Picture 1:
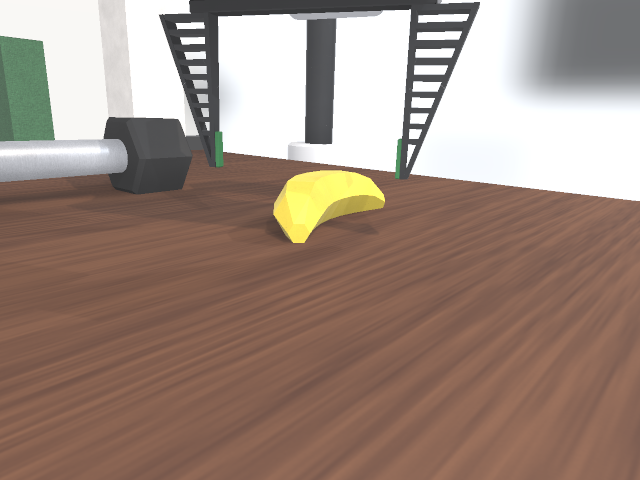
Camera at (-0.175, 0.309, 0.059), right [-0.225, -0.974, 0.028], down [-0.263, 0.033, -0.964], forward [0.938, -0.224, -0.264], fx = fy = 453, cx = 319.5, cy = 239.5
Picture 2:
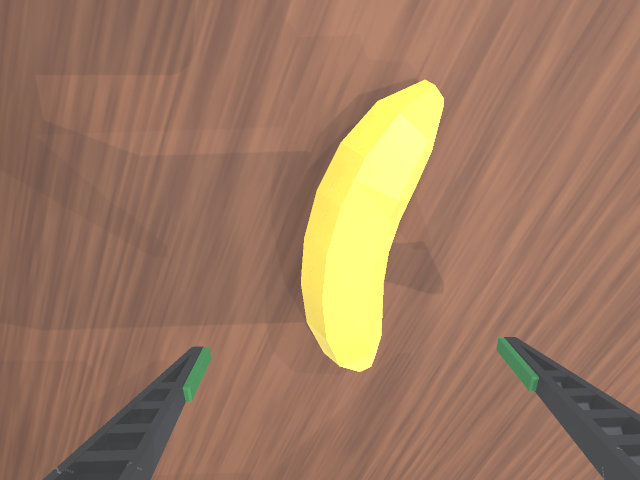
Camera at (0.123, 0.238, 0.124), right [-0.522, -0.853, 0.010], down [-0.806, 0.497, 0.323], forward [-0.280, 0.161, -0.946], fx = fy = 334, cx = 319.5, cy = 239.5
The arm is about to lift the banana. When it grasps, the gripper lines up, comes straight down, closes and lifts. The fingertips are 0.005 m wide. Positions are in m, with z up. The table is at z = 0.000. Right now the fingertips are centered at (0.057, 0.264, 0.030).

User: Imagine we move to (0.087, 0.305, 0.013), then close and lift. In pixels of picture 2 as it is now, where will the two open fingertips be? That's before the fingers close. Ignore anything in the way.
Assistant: (87, 314) and (339, 306)

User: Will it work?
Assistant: No.

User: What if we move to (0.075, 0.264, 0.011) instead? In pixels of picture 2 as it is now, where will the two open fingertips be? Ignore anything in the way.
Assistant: (195, 283) and (451, 275)
